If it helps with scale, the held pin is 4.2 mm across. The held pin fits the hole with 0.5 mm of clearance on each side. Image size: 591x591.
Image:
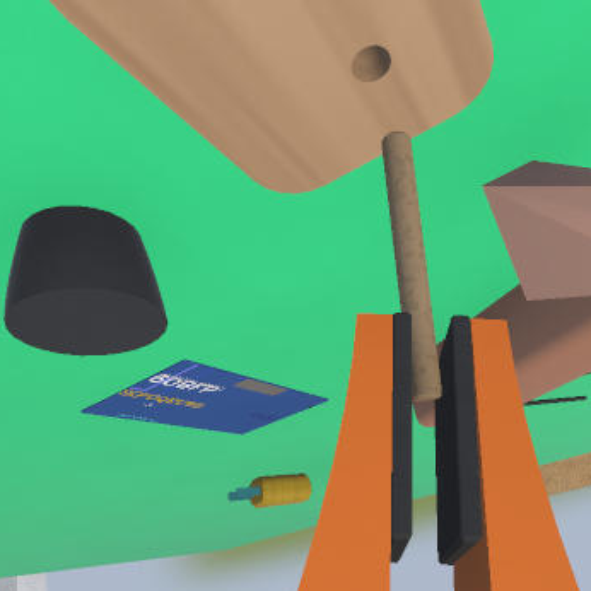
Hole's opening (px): (371, 64)
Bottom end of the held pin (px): (395, 139)
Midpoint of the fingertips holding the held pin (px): (423, 346)
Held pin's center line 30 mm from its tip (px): (420, 343)
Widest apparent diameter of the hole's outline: 42 px
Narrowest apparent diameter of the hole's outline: 34 px
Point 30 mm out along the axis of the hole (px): (428, 270)
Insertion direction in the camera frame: [-0.22, -0.94, 0.26]
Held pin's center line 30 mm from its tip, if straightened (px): (449, 328)
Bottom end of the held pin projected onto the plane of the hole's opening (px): (390, 119)

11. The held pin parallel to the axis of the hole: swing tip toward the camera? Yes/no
No

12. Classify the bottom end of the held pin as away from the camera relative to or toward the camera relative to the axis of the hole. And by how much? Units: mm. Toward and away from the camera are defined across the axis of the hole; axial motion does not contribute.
Away, 9.8 mm

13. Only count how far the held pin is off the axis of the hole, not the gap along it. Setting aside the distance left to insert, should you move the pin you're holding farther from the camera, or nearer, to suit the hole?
Nearer

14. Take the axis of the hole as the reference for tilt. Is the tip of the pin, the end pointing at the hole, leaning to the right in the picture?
Yes

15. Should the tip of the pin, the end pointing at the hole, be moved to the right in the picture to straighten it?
No
